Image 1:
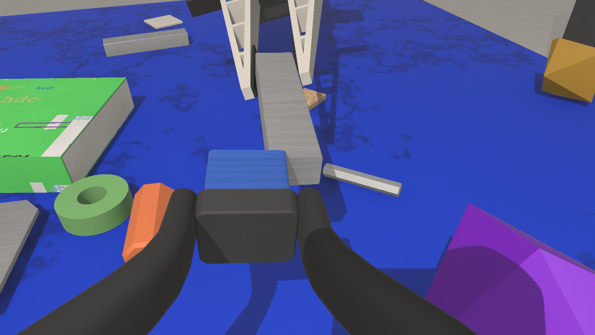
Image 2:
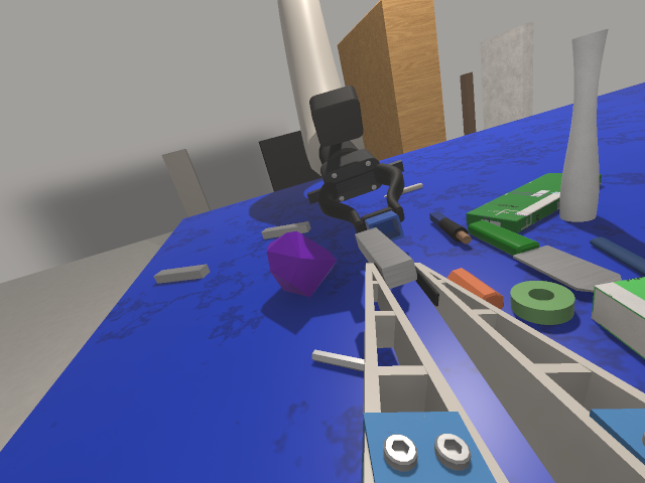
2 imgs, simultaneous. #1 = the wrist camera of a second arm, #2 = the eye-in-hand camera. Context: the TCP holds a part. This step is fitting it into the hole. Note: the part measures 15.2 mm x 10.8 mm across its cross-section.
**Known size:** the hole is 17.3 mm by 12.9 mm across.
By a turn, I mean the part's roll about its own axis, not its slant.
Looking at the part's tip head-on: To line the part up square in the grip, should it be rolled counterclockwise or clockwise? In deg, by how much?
Counterclockwise, 17°
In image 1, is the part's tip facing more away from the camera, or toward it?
Toward
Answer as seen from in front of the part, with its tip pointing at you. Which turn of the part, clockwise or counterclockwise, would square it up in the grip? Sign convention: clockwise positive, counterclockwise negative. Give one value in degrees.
-17
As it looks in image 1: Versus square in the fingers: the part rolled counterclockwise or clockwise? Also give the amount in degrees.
Clockwise, 17°
